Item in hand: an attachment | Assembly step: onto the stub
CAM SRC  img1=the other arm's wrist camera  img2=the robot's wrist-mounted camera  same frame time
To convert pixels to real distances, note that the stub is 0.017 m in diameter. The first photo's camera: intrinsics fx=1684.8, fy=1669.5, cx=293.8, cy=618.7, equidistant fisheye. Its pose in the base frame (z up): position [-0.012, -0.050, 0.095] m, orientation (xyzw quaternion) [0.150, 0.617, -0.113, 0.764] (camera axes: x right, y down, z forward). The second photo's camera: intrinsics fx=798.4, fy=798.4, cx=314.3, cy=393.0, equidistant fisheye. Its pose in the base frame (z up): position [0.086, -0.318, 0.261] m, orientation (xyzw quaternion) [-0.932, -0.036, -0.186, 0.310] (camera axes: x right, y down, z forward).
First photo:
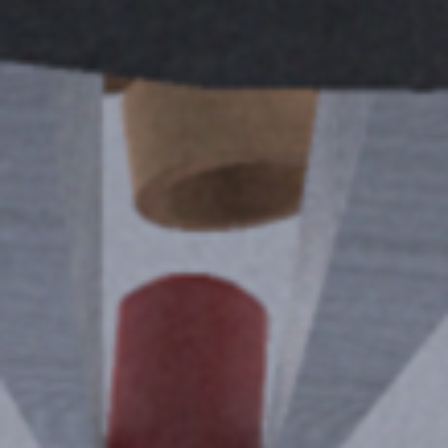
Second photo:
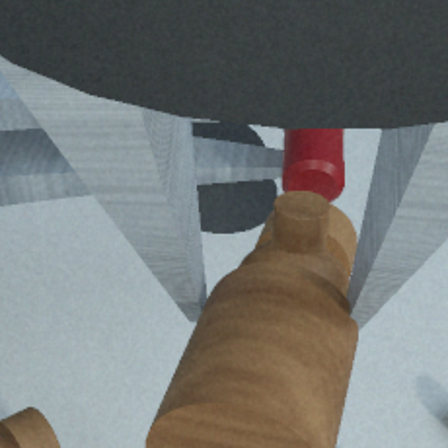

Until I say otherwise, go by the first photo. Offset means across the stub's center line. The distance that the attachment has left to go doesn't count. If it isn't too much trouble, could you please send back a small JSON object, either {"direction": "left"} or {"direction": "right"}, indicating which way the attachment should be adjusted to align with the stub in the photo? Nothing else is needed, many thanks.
{"direction": "left"}

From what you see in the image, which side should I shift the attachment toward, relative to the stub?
The left

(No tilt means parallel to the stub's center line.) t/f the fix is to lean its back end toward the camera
false

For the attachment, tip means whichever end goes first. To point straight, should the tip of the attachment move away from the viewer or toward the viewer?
toward

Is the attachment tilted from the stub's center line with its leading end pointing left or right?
Right

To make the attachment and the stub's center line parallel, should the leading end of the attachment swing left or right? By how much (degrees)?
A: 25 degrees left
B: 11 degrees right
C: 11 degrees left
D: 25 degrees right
C
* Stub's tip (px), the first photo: (194, 301)
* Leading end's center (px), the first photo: (238, 194)
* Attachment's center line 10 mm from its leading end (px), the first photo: (226, 118)
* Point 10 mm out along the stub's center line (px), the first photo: (199, 227)
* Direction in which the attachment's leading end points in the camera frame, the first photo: [0.15, 0.98, -0.13]
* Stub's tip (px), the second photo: (312, 188)
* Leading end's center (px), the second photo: (310, 238)
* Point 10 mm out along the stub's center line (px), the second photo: (312, 213)
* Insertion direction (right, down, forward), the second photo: [0.01, -0.83, 0.56]
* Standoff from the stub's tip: 14.9 mm
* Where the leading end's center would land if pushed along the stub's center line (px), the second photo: (311, 199)
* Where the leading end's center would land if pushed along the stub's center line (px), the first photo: (231, 303)
